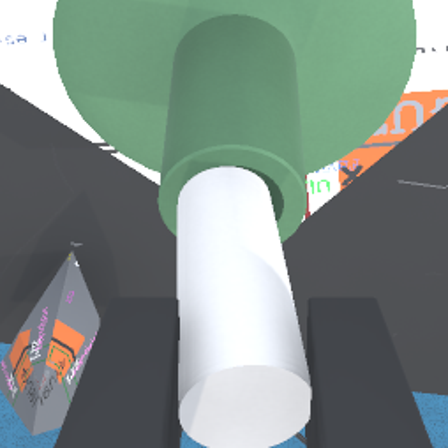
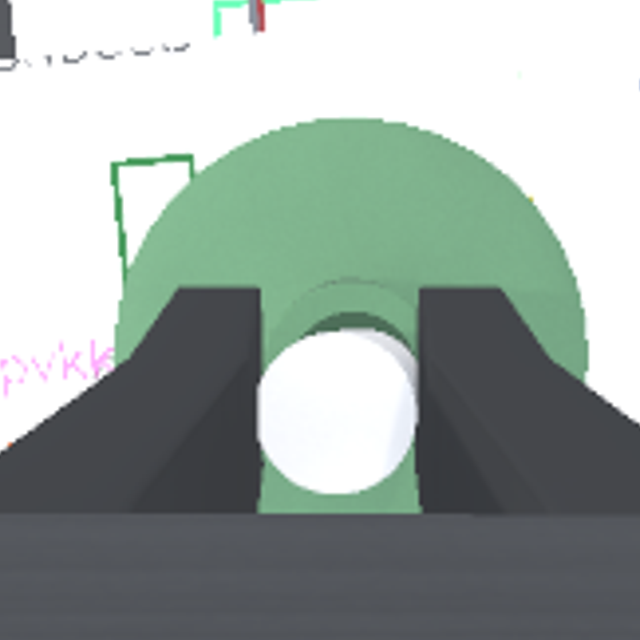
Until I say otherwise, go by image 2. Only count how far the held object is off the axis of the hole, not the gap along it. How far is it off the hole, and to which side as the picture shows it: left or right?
1 mm to the right
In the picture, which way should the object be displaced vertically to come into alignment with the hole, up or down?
Up
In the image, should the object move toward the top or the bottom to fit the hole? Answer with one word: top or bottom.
top
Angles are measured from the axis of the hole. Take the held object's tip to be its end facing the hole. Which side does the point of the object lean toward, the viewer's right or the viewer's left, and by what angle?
The viewer's right, 5°
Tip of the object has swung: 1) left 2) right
2
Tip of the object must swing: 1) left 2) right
1
